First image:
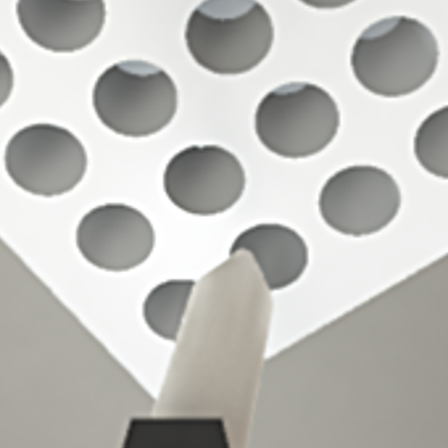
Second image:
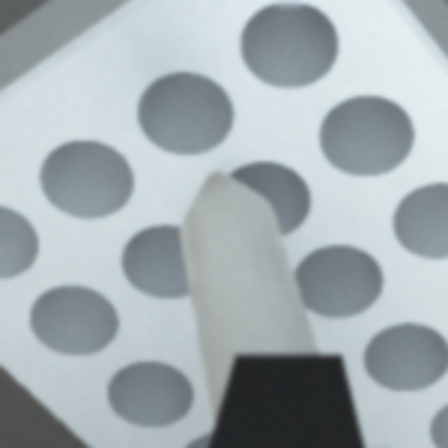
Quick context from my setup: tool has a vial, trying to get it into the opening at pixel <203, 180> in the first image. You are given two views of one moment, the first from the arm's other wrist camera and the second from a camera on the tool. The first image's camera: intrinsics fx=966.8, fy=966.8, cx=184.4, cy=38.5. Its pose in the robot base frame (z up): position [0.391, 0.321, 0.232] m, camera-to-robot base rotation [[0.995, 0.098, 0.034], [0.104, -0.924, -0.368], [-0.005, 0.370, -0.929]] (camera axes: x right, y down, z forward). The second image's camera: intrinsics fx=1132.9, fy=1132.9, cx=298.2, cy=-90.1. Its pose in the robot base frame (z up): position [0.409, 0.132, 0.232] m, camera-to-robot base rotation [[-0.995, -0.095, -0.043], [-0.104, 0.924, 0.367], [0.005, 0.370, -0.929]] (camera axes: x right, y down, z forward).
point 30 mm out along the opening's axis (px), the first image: x=206, y=287
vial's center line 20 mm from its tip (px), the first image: x=223, y=336
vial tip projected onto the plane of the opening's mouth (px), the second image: x=219, y=147
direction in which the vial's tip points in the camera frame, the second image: [-0.21, -0.34, 0.92]

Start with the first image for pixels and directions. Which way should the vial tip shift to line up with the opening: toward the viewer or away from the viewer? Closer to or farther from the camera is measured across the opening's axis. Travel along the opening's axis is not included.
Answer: toward

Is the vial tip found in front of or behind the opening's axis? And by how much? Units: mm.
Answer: behind, 10.2 mm
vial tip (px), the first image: x=243, y=257

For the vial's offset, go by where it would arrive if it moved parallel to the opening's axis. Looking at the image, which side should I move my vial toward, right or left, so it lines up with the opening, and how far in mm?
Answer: Left, 6.0 mm

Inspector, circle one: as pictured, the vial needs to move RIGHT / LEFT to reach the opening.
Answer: Left
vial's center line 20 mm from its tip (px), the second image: x=238, y=268
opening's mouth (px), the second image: x=264, y=201
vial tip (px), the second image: x=216, y=180
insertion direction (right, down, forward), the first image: [0.00, -0.37, 0.93]

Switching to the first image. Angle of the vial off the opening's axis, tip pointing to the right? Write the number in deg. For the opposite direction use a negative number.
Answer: 11.7
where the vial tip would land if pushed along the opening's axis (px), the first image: x=241, y=229

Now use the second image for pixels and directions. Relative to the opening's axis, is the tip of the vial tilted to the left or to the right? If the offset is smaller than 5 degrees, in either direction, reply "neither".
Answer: left

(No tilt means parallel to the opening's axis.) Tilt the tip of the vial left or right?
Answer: Right
